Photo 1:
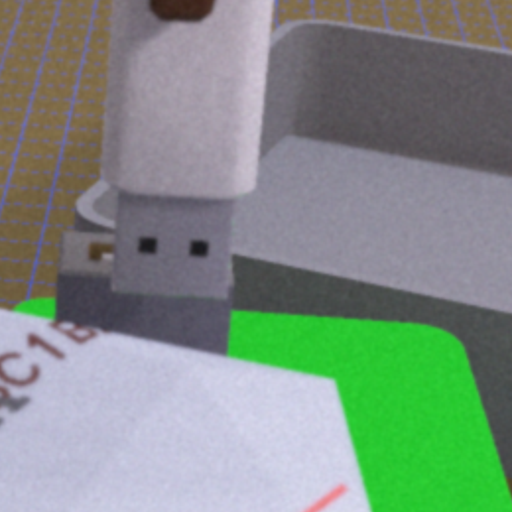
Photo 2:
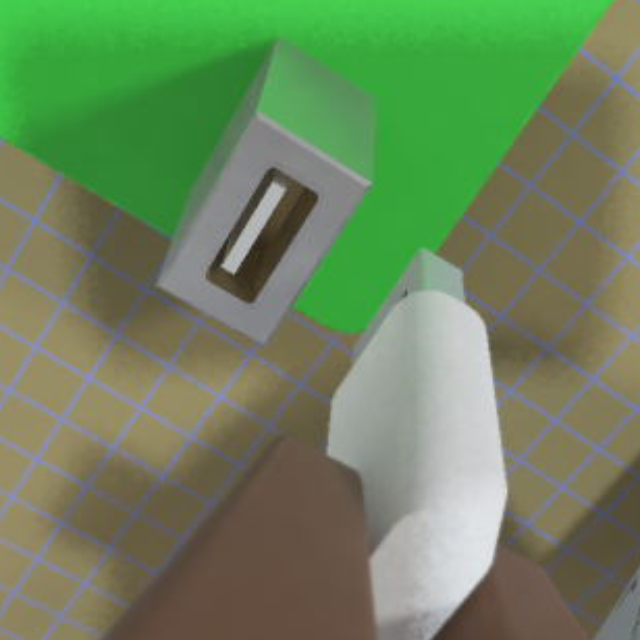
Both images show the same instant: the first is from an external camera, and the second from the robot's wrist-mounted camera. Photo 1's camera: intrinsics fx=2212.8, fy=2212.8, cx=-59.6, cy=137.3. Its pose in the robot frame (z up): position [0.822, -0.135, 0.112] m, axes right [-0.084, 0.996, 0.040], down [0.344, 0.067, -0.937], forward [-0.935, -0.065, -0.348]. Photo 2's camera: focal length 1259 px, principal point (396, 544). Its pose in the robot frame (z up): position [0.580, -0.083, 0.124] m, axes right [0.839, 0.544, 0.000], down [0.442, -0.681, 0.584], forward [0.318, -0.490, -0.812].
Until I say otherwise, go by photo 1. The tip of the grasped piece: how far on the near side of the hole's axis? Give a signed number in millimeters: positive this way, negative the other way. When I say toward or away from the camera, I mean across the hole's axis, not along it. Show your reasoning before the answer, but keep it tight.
Photo 1: tip at (168, 288), hole at (145, 255)
Photo 2: tip at (406, 310), hole at (260, 237)
Let g be the gap along the axis, d the offset away from photo 1's camera, and s the offset to the right in photo 1
s ≈ 2.8 mm
In photo 1 it looks -3.3 mm out along the axis: 0.92 g + 0.39 d = -3.3
In photo 2 it looks 14.3 mm across the axis (right is positive): -0.94 d + 0.34 s = 14.3
Solving: g = 2.4 mm, d = -14.2 mm
Answer: 14.2
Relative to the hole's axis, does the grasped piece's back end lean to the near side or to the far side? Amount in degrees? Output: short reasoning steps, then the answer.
If it were straight, the grasped piece would be seen about 66° from end-on
It's seen about 66° from end-on
Its back end leans 66 - 66 = 0°
Answer: 0°
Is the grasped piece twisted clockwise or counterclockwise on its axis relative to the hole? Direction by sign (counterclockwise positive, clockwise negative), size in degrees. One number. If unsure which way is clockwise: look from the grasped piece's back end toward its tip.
1
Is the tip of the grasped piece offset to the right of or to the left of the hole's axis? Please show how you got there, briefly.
Tip at (168, 288), hole at (145, 255)
Gap along the axis ≈ 2.5 mm
Pushed straight in, it lands at (166, 310)
Its miss has a component of 25.6 px right
Scale that way ≈ 9.27 px/mm
Offset = 25.6 / 9.27 = 2.8 mm
Answer: Right
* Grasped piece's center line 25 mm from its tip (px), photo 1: (187, 62)
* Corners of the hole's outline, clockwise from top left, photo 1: (89, 242), (201, 250), (203, 268), (88, 260)
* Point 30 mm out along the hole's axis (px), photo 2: (224, 399)
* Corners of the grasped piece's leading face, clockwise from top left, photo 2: (421, 245), (463, 270), (392, 371), (351, 348)
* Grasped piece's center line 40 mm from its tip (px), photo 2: (410, 572)
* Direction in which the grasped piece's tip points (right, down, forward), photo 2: [0.00, -0.58, 0.81]
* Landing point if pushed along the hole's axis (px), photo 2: (406, 298)
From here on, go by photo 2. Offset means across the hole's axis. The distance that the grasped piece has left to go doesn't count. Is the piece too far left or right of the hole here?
right
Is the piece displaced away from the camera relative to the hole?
Yes
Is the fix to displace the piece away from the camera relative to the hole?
No
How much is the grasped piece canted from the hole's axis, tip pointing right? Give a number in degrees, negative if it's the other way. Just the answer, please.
0
